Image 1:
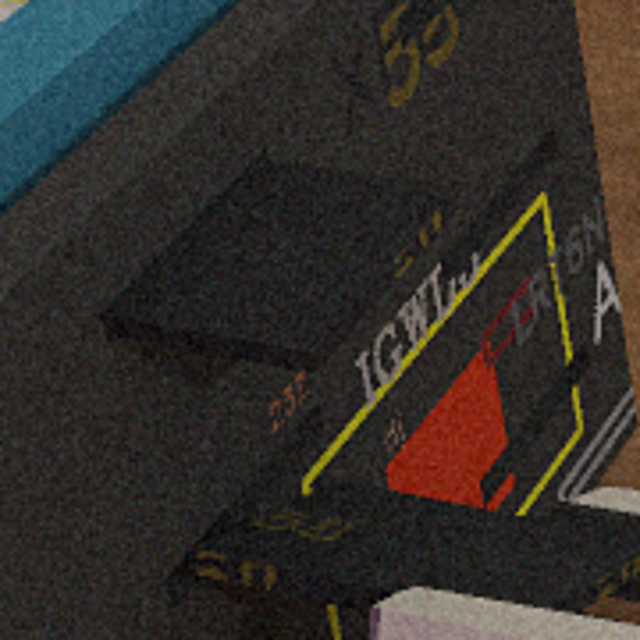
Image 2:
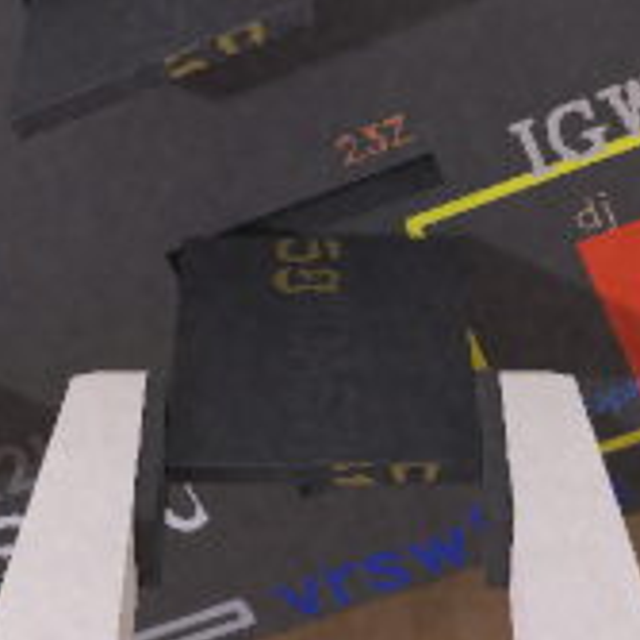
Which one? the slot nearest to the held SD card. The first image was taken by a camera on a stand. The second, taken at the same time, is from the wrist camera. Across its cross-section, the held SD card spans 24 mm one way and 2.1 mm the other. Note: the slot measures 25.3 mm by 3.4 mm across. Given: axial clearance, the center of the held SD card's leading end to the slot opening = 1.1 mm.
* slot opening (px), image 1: (247, 502)
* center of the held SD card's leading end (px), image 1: (266, 524)
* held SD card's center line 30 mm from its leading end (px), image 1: (572, 588)
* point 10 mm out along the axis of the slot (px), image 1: (346, 523)
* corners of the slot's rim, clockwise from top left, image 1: (318, 401), (324, 431), (171, 612), (164, 580)
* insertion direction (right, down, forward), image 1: [-0.90, -0.07, 0.43]
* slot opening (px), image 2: (303, 218)
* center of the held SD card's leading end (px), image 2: (321, 245)
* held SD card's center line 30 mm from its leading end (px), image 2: (323, 458)
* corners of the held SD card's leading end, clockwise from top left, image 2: (182, 236), (459, 235), (458, 255), (183, 256)
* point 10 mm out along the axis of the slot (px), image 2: (303, 282)
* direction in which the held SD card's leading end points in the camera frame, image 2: [-0.01, -0.60, 0.80]
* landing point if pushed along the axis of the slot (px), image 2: (321, 239)
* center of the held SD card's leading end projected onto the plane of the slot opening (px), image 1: (256, 521)

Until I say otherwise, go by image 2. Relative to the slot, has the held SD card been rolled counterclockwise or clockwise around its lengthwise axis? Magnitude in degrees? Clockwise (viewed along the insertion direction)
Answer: clockwise, 23.6°

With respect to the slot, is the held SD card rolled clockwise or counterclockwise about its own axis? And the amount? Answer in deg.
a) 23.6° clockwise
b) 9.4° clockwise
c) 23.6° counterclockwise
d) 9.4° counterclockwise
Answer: a

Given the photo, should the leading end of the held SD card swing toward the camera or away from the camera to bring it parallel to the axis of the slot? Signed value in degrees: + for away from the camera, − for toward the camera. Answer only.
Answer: 0.0

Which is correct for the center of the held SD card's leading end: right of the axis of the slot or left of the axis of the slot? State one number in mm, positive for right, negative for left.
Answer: 1.5

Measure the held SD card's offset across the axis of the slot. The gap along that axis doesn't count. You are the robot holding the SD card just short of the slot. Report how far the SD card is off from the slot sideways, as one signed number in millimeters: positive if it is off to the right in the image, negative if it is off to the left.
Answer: +1.5 mm

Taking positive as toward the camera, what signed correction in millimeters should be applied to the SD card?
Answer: +2.1 mm

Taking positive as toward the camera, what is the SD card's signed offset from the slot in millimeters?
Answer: -2.1 mm

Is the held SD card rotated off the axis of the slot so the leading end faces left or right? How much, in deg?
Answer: 0.0°

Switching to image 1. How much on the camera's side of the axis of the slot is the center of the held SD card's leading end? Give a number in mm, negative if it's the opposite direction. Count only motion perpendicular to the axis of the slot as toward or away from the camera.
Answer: -2.1

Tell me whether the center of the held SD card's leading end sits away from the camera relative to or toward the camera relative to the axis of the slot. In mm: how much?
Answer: away, 2.1 mm
